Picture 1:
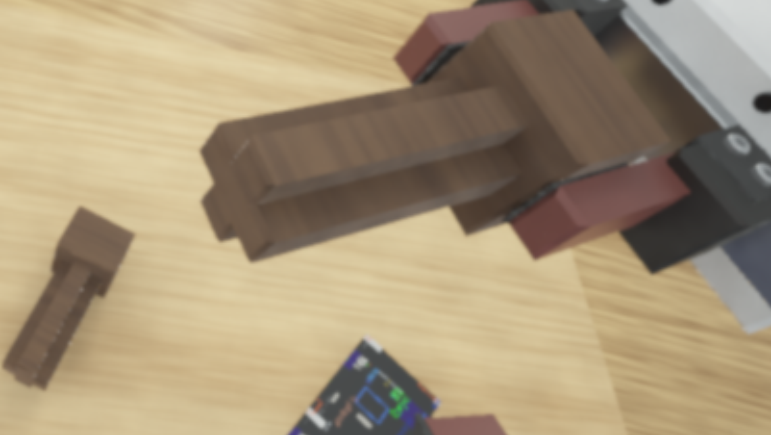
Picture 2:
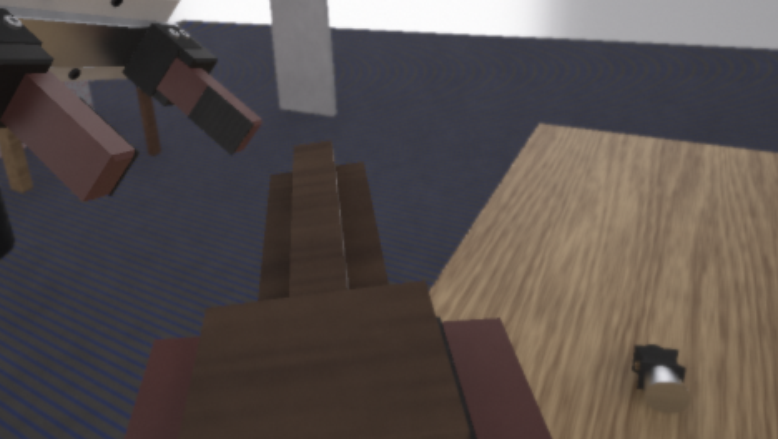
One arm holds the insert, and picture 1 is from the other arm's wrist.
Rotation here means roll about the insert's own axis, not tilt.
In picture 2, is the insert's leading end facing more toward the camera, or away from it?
away
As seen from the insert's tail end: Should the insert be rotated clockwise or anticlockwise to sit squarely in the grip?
clockwise
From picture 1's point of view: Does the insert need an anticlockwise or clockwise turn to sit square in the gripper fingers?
anticlockwise
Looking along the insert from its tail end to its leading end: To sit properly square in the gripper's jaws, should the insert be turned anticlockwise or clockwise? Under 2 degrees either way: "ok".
clockwise
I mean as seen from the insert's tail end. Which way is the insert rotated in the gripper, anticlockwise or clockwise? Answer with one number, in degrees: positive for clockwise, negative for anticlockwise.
-4
